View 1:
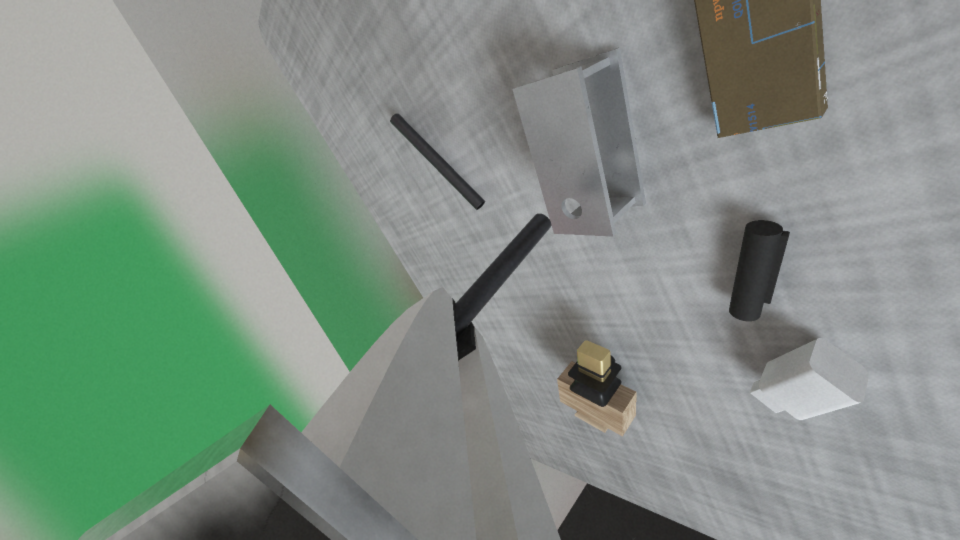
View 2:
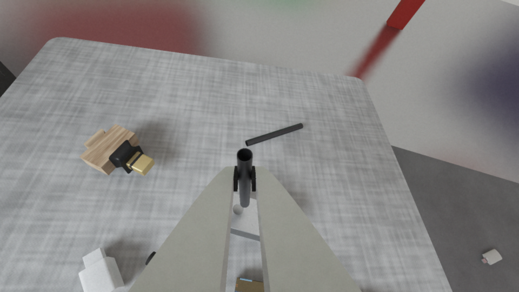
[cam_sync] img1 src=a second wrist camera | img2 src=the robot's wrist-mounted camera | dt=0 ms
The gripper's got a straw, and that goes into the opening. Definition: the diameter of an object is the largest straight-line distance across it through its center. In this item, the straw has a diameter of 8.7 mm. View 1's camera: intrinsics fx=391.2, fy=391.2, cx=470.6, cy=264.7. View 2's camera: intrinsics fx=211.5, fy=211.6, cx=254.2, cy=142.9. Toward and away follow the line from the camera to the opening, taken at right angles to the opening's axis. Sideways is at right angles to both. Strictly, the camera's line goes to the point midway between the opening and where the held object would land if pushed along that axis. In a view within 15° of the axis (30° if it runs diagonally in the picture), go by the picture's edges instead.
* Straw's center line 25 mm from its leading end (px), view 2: (244, 194)
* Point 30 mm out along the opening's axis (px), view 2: (242, 200)
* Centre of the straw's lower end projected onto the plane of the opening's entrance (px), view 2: (242, 208)
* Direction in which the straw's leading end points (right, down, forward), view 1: [0.59, -0.63, 0.50]
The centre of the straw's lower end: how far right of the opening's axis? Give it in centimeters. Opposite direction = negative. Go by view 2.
0.33
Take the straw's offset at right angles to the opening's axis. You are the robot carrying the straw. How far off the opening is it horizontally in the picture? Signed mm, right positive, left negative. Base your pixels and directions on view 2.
+3.3 mm
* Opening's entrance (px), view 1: (571, 208)
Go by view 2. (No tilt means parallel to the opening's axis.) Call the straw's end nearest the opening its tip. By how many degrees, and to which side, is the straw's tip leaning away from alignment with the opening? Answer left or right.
7.0 degrees, right
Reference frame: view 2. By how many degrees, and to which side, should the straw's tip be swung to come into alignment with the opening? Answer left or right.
7.0 degrees, left
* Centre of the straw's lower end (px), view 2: (244, 202)
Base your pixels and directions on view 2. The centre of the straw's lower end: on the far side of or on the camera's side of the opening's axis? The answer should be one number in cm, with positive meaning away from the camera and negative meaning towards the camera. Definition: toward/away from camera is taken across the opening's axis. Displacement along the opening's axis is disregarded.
0.21
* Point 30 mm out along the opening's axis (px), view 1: (533, 241)
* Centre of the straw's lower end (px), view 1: (542, 221)
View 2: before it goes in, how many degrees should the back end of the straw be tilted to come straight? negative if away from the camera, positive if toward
-3.5°
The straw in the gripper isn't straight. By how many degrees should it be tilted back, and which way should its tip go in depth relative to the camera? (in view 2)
3.5°, tip toward the camera
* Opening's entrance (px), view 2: (238, 209)
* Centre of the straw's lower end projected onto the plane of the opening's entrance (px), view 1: (566, 201)
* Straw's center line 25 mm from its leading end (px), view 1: (510, 257)
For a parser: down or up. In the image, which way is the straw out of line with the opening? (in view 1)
up
